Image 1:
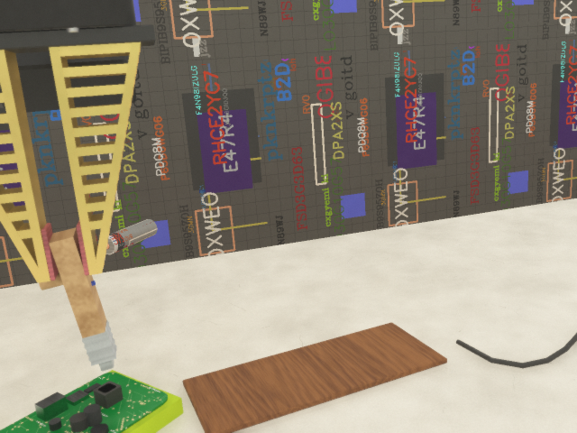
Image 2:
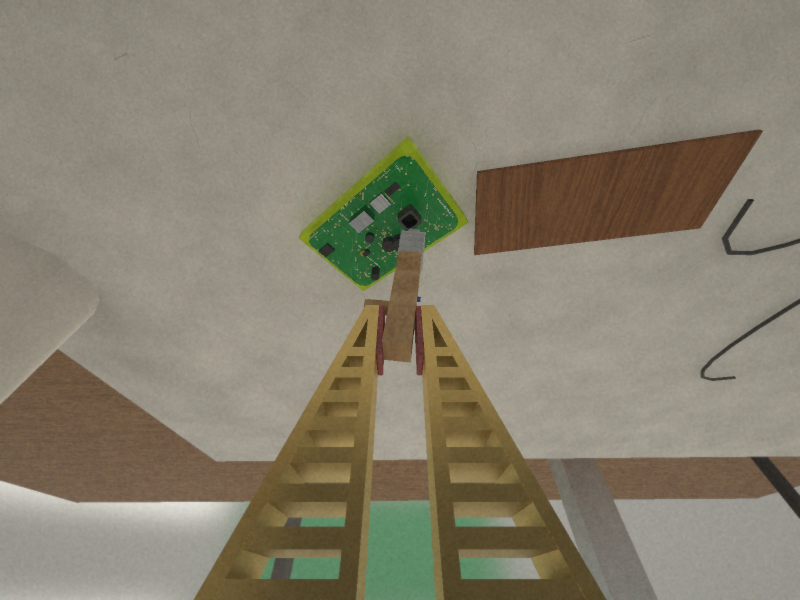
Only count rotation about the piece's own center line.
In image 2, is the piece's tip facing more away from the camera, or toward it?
Away
